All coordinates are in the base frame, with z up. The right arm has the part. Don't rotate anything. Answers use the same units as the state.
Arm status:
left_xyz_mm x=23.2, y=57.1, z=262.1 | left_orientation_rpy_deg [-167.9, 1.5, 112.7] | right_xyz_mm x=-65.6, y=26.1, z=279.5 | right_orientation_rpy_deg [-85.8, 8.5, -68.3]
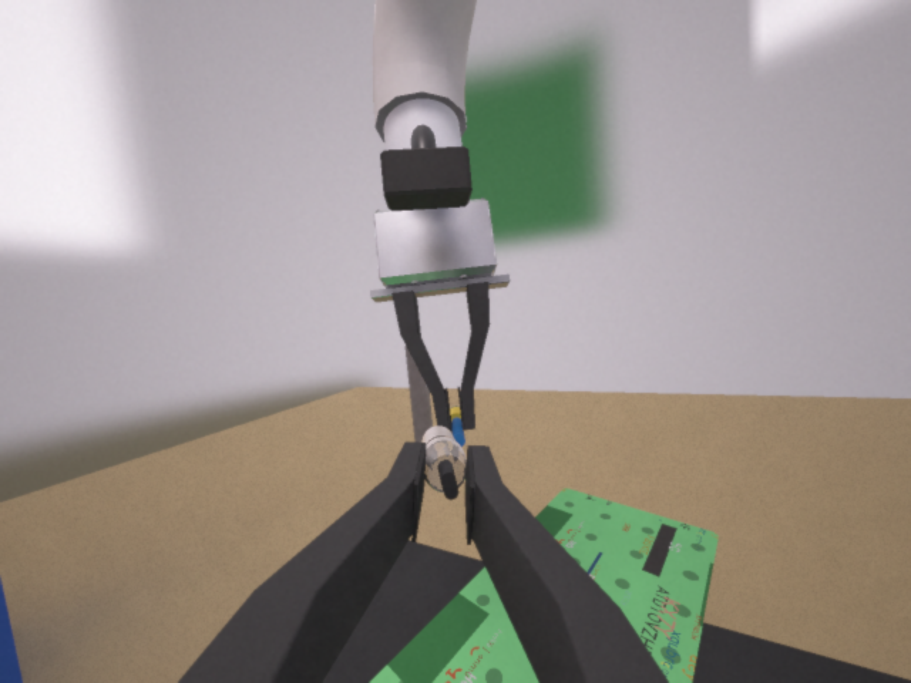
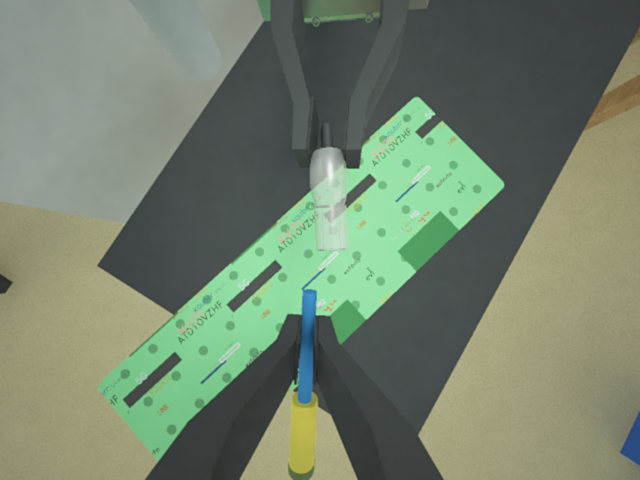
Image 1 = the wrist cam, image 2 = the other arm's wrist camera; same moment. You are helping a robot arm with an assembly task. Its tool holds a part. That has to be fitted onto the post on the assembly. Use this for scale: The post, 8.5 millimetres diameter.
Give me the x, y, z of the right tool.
x=-65.6, y=26.1, z=279.5
